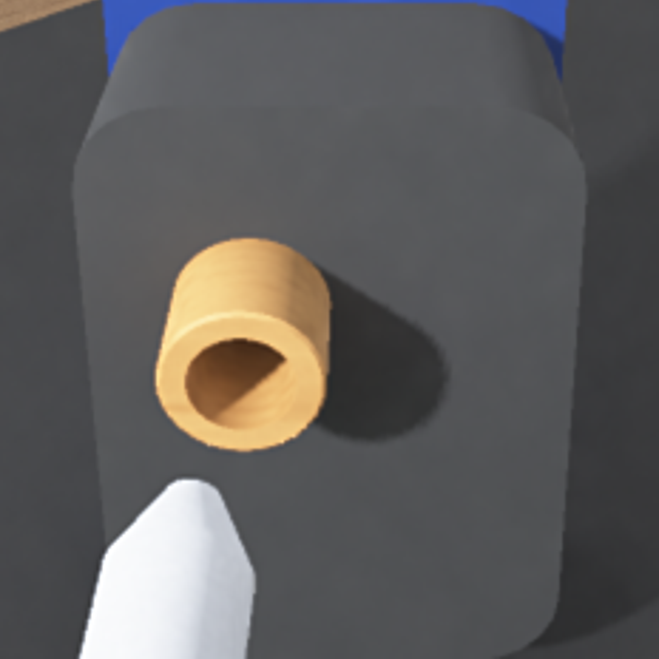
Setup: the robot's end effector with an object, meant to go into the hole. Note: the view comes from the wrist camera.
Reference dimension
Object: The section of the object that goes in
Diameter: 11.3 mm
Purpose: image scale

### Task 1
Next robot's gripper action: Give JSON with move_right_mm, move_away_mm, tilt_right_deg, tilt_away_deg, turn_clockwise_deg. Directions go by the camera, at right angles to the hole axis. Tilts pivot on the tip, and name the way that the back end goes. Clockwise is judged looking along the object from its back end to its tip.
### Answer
{"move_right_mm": 2.7, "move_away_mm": 12.3, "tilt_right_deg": 1, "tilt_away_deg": -9, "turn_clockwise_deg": 0}
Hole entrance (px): (241, 384)
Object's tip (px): (193, 498)
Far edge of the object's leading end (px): (190, 516)
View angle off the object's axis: 53°
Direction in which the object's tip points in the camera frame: [0.04, -0.52, 0.86]
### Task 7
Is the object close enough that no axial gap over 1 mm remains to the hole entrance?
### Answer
No
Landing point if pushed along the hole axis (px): (229, 280)
